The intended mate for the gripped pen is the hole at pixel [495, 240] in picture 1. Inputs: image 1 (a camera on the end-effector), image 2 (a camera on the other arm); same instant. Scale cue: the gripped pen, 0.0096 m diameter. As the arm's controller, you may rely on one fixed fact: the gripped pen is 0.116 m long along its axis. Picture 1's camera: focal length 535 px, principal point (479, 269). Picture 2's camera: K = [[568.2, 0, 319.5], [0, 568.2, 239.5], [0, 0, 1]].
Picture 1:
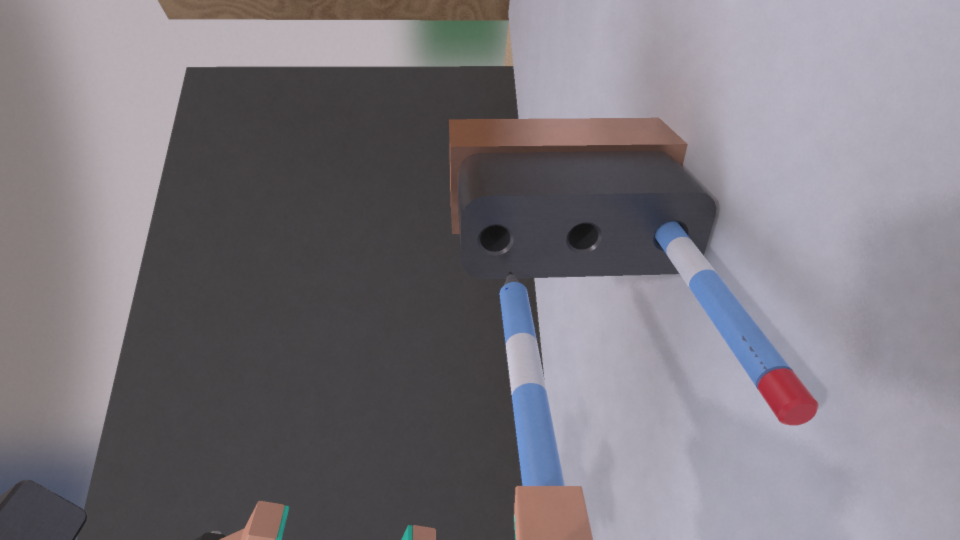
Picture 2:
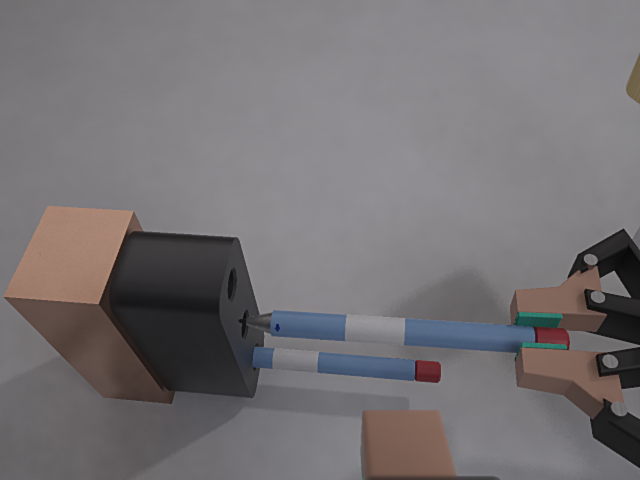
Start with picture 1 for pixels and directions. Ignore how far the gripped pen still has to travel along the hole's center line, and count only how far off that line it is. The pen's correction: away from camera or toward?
Toward the camera.
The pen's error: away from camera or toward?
Away from the camera.
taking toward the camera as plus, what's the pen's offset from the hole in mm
-12.6 mm
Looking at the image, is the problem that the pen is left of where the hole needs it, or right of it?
It's right of it.
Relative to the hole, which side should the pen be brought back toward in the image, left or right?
Left
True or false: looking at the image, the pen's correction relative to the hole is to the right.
False
